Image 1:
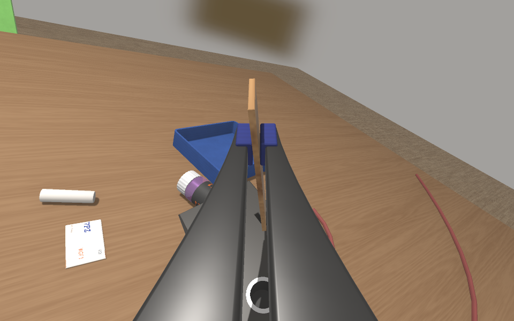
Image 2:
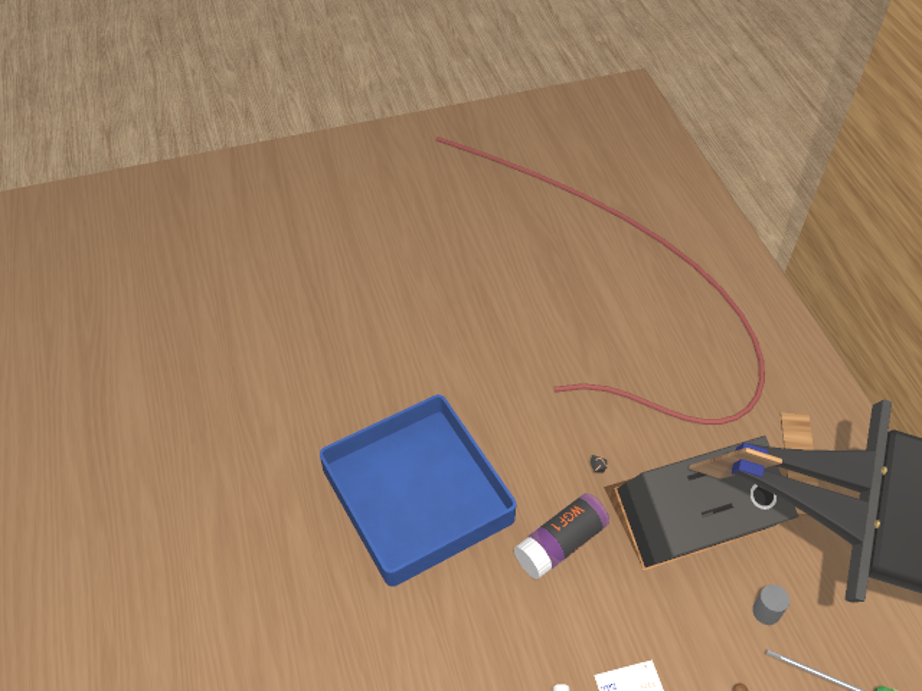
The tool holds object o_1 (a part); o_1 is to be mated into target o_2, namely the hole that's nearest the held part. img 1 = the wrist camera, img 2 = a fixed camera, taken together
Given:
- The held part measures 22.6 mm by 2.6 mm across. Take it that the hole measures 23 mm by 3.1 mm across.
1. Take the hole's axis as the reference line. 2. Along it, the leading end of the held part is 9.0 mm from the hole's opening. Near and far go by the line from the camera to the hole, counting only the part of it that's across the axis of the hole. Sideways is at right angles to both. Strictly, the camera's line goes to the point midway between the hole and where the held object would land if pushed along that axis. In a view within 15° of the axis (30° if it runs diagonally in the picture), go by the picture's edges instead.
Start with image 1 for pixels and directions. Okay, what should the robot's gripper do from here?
Swing the part's rear end 4 degrees to the right and 3 degrees further from the camera, pivoting on its tip. Twist it 33 degrees anticlockwise, as seen from its rear end. Shift the part 1.3 mm to the right and 1.8 mm nearer to the camera. Then push it straight in.
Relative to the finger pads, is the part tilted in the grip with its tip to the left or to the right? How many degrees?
Right, 4 degrees
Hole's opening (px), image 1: (265, 225)
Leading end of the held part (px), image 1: (263, 215)
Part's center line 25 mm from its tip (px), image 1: (261, 193)
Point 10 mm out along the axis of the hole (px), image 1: (265, 217)
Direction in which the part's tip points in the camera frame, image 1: [0.08, 0.68, 0.73]
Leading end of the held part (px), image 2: (705, 472)
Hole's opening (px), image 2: (703, 473)
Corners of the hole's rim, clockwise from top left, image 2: (687, 476), (717, 467), (719, 471), (689, 480)
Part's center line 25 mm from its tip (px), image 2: (719, 468)
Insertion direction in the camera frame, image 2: [-0.10, 0.32, 0.94]
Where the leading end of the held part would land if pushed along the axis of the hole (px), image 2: (700, 474)
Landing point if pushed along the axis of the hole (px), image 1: (263, 222)
